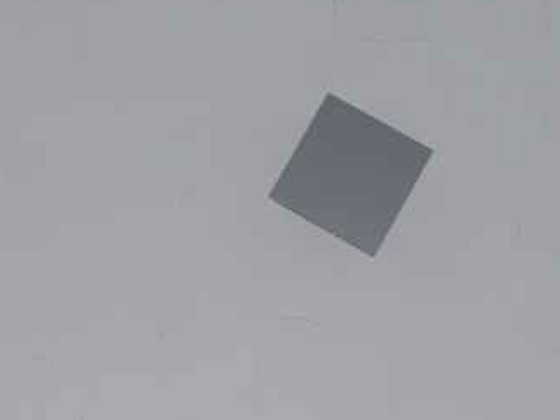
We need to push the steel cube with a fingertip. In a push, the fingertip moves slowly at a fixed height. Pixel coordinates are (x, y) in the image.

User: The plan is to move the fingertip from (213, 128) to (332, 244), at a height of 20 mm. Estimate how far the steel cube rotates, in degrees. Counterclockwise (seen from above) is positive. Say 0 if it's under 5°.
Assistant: 60
